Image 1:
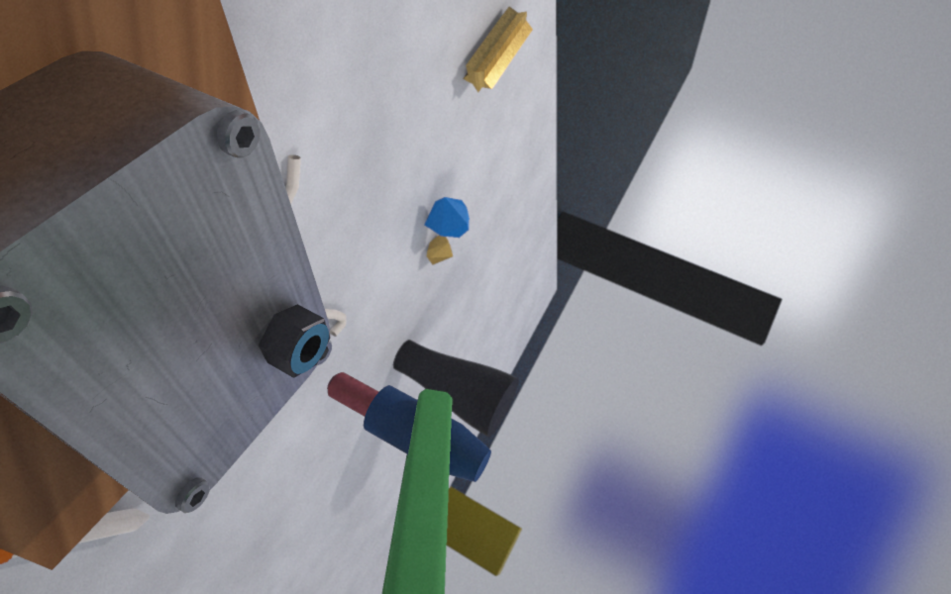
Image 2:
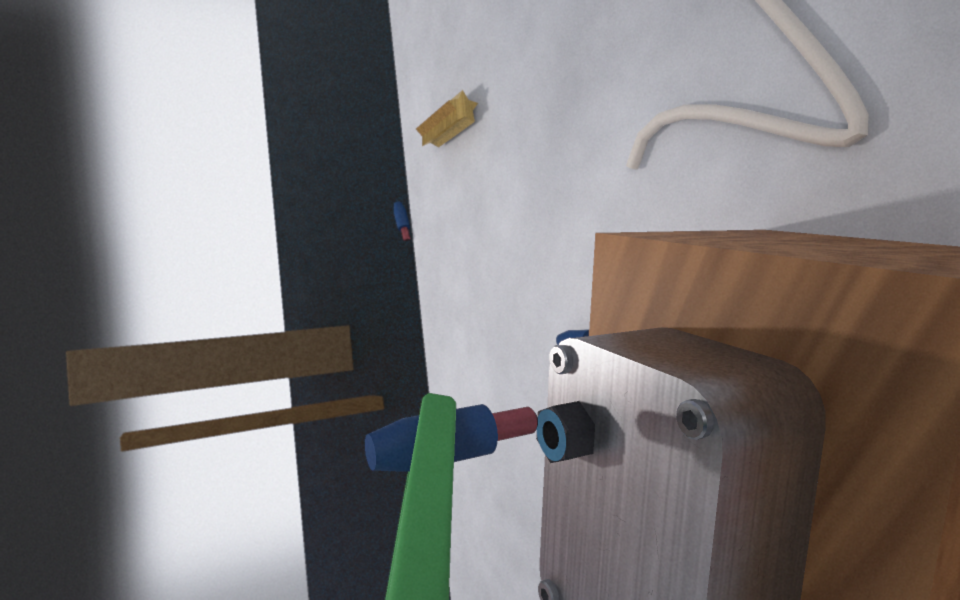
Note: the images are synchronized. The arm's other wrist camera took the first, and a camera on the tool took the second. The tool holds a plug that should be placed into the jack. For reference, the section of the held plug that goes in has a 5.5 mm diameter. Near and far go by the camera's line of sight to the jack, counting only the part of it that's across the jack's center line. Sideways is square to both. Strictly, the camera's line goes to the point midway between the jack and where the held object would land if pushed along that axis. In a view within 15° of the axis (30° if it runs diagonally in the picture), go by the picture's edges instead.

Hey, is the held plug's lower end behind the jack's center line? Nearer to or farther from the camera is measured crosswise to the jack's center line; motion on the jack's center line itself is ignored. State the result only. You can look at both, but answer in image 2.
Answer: no
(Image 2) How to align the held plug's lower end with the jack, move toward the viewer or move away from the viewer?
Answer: away
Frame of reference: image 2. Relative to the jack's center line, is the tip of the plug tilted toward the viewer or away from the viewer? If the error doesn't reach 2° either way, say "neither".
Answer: neither
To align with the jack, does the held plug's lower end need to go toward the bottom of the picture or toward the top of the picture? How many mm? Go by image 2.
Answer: down, 3.8 mm
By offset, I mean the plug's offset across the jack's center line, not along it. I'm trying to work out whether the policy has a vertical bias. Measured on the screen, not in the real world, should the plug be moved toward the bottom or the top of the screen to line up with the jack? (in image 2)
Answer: Bottom
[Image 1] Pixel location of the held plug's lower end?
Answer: (333, 382)
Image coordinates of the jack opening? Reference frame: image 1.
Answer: (310, 348)
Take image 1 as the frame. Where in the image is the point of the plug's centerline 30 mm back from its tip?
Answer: (463, 455)
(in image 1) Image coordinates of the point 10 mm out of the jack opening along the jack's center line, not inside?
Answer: (351, 371)
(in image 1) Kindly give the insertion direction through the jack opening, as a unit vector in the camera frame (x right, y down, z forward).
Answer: [-0.87, -0.41, 0.30]
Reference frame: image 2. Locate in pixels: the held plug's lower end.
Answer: (532, 419)
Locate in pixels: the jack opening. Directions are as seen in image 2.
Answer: (550, 435)
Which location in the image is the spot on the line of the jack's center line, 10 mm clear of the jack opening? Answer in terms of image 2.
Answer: (510, 443)
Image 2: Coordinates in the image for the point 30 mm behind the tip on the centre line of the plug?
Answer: (392, 447)
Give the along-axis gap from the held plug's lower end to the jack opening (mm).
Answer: 6.0 mm
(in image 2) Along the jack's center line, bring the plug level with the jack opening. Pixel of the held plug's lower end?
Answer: (556, 414)
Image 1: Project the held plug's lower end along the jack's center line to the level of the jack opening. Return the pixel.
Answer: (310, 369)
